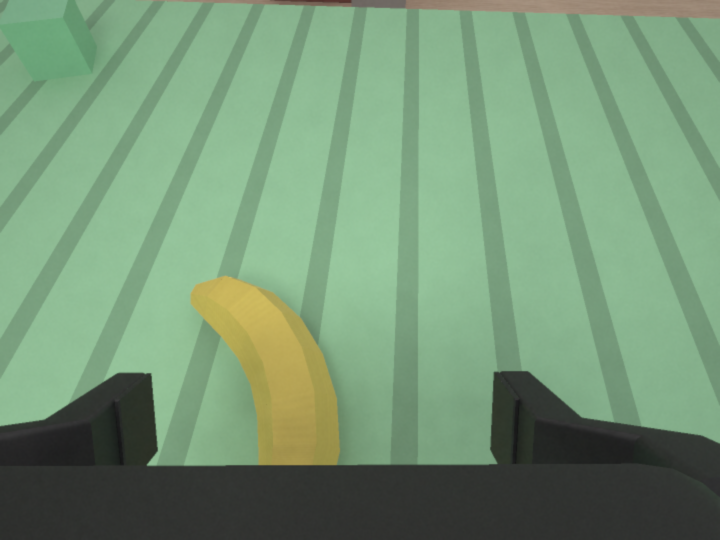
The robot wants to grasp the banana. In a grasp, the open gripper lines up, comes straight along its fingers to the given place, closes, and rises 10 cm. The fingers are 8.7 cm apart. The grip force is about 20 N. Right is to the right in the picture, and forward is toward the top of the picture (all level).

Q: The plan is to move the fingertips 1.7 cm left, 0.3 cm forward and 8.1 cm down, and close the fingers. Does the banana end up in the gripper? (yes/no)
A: yes
